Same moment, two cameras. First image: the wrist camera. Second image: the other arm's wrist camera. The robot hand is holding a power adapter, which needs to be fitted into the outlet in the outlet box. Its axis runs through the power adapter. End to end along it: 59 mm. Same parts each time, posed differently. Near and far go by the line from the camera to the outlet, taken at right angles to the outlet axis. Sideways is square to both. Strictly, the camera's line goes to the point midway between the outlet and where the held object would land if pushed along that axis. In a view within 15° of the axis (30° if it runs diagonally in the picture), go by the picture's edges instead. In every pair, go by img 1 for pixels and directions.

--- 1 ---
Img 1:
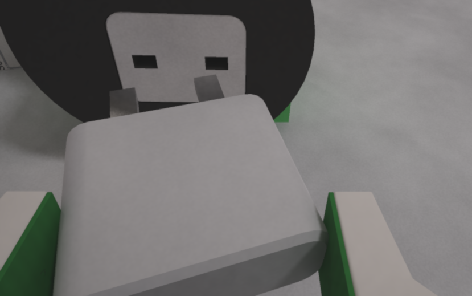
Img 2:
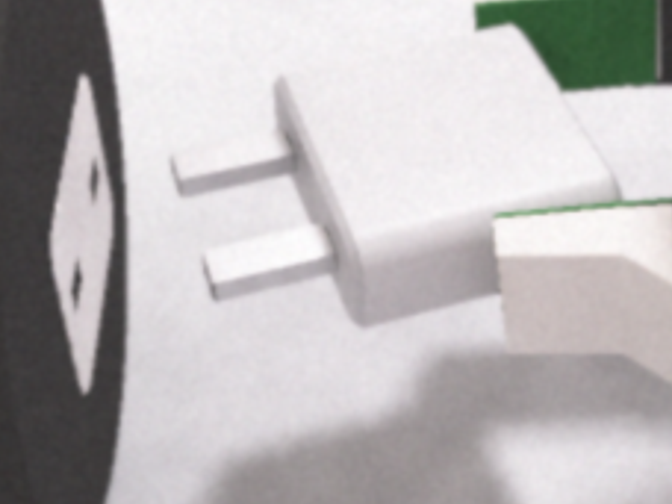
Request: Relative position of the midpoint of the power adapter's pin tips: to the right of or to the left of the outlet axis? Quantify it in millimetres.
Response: left, 2.5 mm
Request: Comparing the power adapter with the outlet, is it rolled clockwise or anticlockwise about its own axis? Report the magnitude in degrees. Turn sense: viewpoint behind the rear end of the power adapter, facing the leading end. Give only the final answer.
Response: anticlockwise, 1.2 degrees
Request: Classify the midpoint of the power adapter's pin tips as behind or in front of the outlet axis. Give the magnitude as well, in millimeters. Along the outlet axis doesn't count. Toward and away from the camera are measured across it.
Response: in front, 1.3 mm
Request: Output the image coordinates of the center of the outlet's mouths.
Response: (181, 62)

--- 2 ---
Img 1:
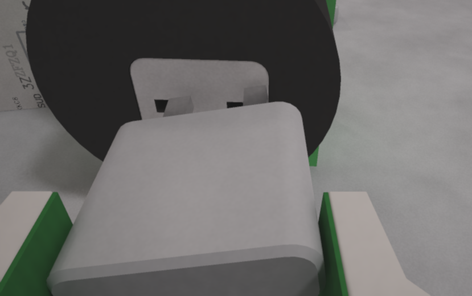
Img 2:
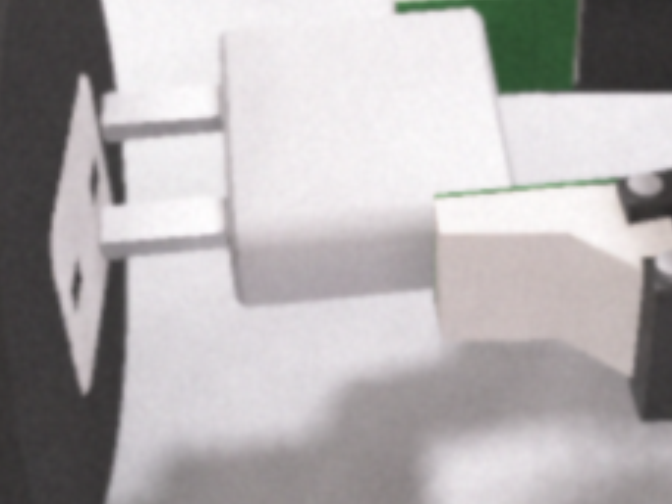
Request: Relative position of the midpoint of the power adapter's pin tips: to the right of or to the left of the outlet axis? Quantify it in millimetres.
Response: right, 3.5 mm
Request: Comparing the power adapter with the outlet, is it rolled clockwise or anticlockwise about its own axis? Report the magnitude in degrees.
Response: anticlockwise, 8.9 degrees
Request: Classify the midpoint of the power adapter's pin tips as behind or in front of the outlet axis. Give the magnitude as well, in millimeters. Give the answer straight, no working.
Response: in front, 7.3 mm
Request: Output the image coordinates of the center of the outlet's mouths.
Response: (202, 107)
